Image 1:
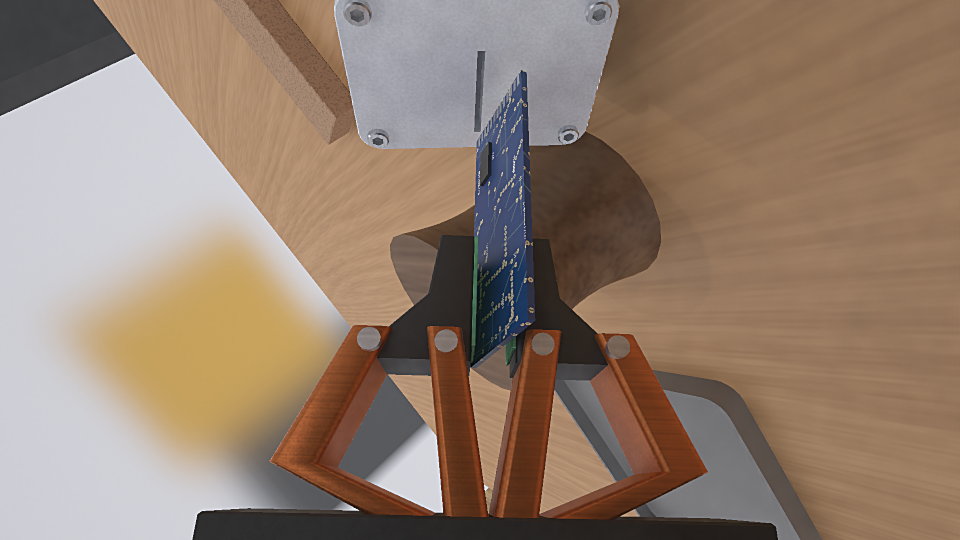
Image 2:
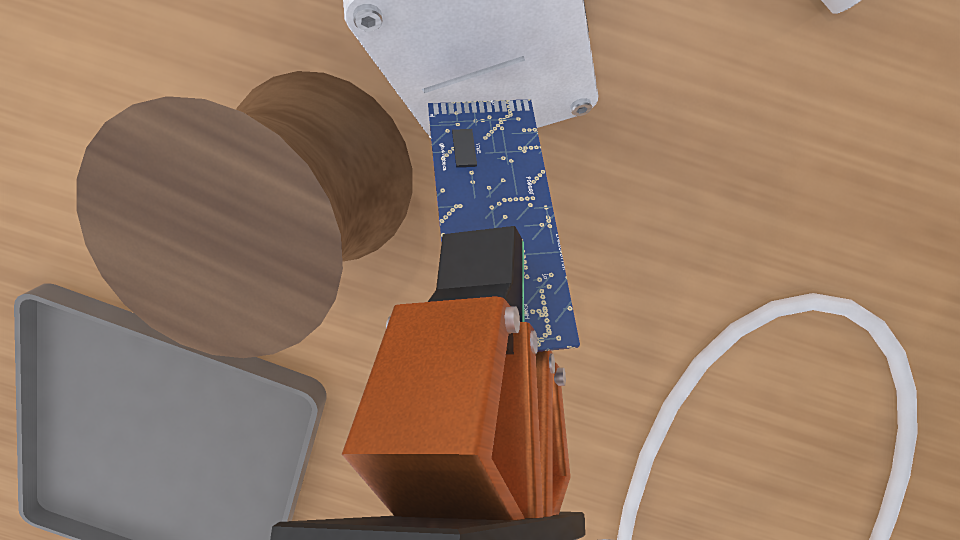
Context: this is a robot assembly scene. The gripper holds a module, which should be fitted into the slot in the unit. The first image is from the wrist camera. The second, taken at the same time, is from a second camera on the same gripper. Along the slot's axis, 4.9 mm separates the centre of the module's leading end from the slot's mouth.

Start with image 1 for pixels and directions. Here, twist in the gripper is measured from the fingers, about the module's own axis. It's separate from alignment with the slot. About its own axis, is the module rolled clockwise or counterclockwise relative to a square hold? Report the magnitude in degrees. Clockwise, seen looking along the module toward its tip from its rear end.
Clockwise, 22°
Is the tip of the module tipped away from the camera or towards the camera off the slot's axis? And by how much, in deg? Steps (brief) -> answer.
Tip at (499,108)
50 mm back along its center line: (499,266)
If it were straight, that would be at (520,266)
The difference has a component of 1.0 px towards the camera
At about 2.28 px/mm, that's 1.0 / 2.28 = 0.4 mm
Its rear end leans asin(0.4 / 50) = 0° that way
=> 0°
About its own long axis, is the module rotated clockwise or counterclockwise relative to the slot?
Clockwise
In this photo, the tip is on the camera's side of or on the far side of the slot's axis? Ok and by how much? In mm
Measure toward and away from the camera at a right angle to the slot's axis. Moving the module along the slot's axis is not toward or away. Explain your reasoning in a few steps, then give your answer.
Image 1: tip at (499,108), slot at (479,94)
Image 2: tip at (479,102), slot at (472,75)
Let g be the gap along the axis, d the offset away from image 1's camera, and s the offset to the right in image 1
s ≈ 5.2 mm
In image 1 it looks 4.1 mm out along the axis: 0.67 g + 0.74 d - 0.02 s = 4.1
In image 2 it looks 0.6 mm across the axis (right is positive): -0.94 d + 0.33 s = 0.6
Solving: g = 5.0 mm, d = 1.2 mm
=> Far side, 1.2 mm
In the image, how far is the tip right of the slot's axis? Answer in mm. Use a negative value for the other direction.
5.2
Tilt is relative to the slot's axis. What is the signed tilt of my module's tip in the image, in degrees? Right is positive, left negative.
5°
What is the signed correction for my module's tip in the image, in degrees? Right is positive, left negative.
-5°
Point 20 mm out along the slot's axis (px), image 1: (484,149)
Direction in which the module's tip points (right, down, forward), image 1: [0.01, -0.86, 0.51]
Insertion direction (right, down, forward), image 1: [-0.08, -0.86, 0.51]
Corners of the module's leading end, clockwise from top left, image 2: (427,102), (531,98), (530,102), (427,106)
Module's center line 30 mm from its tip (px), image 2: (494,198)
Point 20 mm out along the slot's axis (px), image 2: (484,140)
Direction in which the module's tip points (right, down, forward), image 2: [-0.12, -0.90, 0.41]
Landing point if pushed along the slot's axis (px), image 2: (477,87)
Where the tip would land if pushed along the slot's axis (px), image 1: (498,95)
